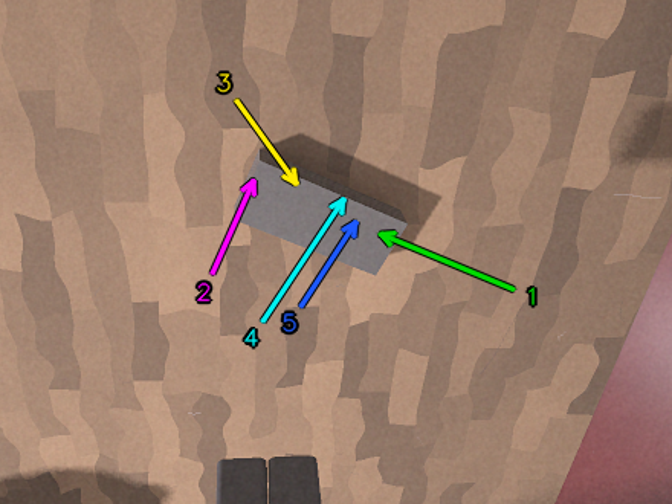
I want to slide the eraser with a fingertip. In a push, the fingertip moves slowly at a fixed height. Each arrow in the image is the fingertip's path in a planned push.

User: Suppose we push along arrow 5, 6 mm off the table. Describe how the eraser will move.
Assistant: It slides, and turns counterclockwise by about 35° (seen from above).
